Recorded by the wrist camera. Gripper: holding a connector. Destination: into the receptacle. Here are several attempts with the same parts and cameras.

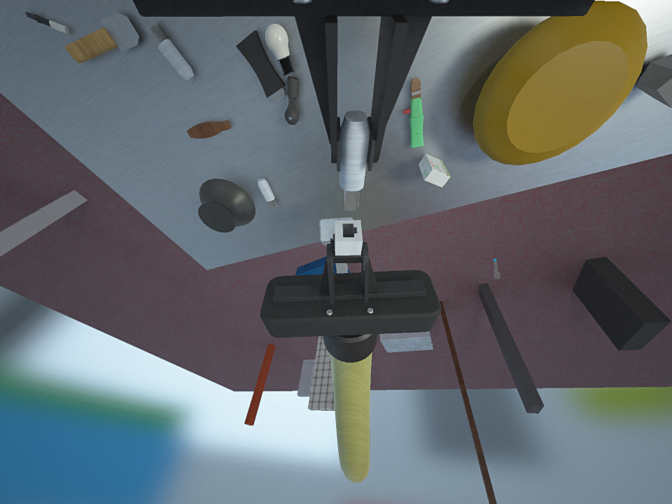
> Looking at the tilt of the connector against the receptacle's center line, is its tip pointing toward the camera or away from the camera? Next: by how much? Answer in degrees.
0°
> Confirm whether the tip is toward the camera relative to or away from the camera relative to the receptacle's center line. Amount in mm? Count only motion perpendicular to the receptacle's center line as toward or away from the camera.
0.0 mm
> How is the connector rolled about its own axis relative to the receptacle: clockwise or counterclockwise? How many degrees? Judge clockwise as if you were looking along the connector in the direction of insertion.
0°
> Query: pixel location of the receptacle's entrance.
x=348, y=230
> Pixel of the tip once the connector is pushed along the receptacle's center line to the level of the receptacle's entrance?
x=348, y=230
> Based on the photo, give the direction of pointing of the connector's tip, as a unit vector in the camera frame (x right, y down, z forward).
[0.00, 0.59, 0.81]

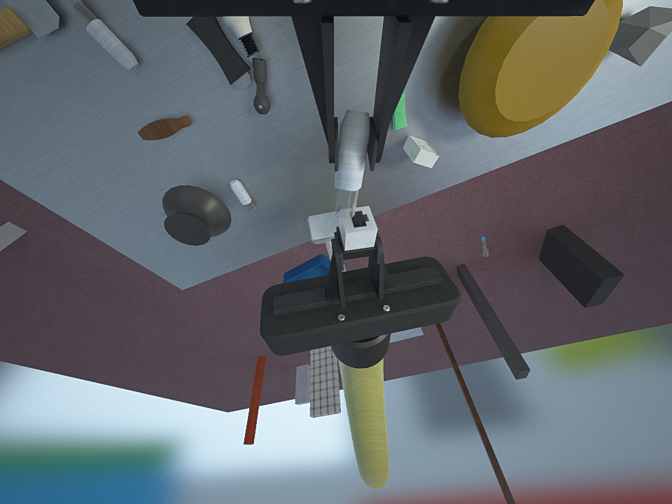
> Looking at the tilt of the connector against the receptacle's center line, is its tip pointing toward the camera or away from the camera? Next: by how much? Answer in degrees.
toward, 24°
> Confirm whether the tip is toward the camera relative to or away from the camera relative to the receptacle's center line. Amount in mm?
toward, 1.8 mm
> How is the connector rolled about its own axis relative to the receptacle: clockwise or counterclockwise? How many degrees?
clockwise, 33°
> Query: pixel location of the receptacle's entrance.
x=358, y=219
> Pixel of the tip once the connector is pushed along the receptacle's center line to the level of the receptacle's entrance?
x=343, y=220
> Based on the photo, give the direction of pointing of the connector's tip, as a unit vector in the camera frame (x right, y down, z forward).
[-0.11, 0.86, 0.50]

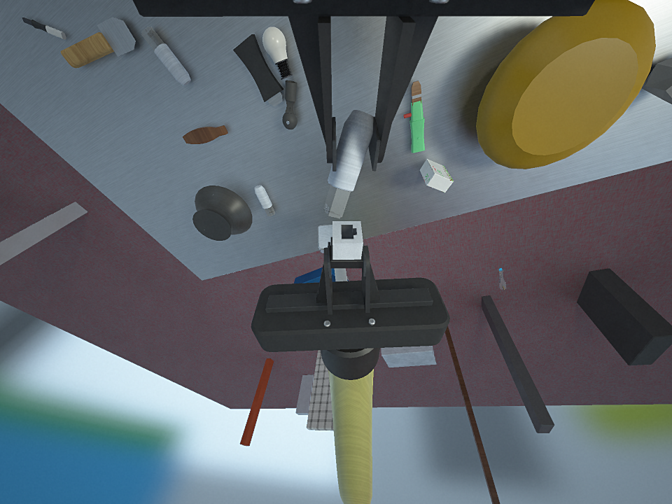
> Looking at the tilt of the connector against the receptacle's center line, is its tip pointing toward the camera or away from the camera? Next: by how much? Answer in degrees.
toward, 27°
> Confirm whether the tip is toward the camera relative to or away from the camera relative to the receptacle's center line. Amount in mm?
toward, 4.9 mm
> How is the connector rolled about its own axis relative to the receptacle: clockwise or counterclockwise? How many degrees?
counterclockwise, 11°
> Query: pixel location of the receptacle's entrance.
x=347, y=231
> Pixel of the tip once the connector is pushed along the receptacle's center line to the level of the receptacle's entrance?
x=331, y=237
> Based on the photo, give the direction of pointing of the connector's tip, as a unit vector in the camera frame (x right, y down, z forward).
[-0.30, 0.87, 0.39]

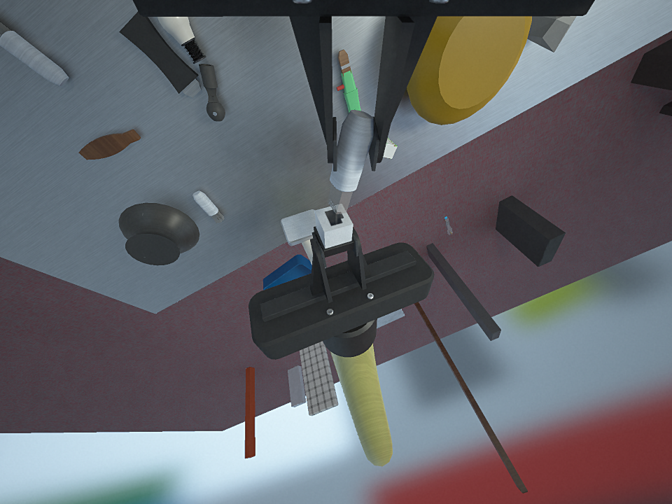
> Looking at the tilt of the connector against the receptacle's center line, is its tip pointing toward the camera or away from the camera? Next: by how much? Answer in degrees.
toward, 10°
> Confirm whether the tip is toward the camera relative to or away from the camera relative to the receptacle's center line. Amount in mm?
toward, 0.1 mm
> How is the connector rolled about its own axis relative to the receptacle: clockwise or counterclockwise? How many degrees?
counterclockwise, 6°
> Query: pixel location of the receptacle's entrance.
x=333, y=217
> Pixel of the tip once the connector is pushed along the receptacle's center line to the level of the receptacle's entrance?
x=336, y=217
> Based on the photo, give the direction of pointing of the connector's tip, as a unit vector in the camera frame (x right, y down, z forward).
[-0.22, 0.69, 0.68]

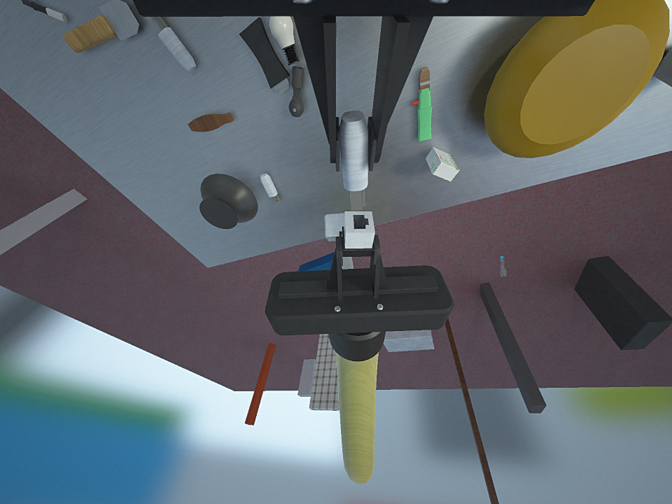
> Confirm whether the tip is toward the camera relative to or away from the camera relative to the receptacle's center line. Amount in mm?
away, 0.2 mm
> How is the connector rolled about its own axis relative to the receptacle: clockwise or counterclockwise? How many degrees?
0°
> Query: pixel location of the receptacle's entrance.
x=359, y=221
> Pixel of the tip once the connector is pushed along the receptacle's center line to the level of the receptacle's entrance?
x=354, y=221
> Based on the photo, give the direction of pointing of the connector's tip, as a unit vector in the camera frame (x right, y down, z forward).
[0.10, 0.59, 0.80]
